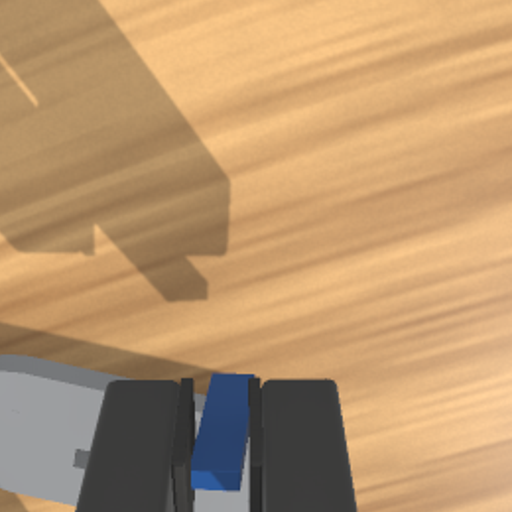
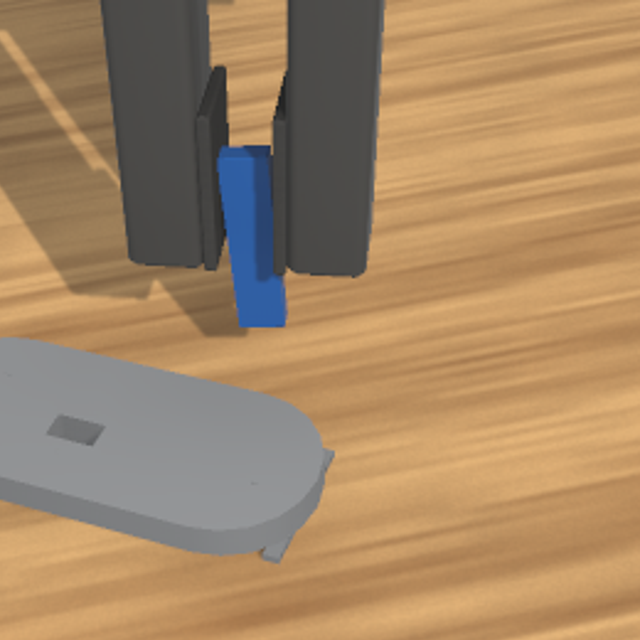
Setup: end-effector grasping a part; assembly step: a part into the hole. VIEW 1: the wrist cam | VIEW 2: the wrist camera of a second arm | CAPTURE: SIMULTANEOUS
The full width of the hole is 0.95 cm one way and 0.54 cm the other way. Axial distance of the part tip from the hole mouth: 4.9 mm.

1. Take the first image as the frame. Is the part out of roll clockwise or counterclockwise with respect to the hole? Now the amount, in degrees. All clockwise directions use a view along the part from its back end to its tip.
Counterclockwise, 15°

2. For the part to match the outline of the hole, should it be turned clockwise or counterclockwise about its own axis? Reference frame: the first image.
Clockwise

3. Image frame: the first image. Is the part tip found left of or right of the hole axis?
Right

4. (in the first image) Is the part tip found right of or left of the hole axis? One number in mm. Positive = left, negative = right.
-25

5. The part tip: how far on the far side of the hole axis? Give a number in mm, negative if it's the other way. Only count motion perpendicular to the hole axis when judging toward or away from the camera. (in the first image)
-31

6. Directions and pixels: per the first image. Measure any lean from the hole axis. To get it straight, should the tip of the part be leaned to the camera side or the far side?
Lean it 4° to the camera side.

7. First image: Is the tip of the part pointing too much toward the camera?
No

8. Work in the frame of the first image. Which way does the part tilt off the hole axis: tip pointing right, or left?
Right
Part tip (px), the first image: (233, 382)
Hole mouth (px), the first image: (95, 462)
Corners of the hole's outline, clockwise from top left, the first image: (76, 448), (118, 457), (114, 475), (72, 466)
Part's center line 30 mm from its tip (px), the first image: (215, 476)
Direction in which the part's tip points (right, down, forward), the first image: [0.08, -0.53, 0.85]
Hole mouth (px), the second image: (75, 430)
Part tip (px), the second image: (263, 321)
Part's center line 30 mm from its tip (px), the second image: (244, 159)
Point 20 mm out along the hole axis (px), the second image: (52, 337)
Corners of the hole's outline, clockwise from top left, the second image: (58, 414), (106, 425), (92, 446), (44, 434)
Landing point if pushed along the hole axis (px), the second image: (265, 343)
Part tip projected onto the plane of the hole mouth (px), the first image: (235, 368)
